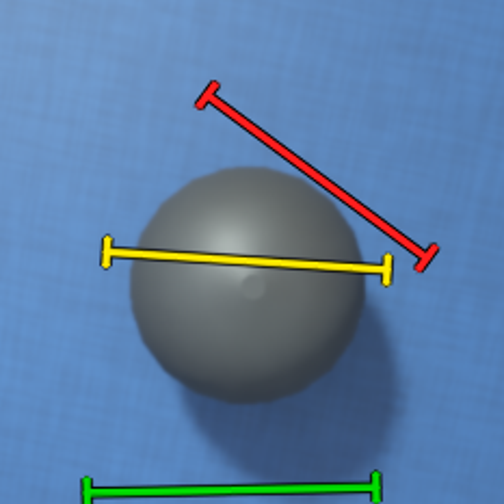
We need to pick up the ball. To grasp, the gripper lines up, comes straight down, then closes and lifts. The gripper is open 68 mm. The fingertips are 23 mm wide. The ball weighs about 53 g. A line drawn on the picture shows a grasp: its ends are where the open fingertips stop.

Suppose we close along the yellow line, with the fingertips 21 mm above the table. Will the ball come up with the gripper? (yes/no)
yes
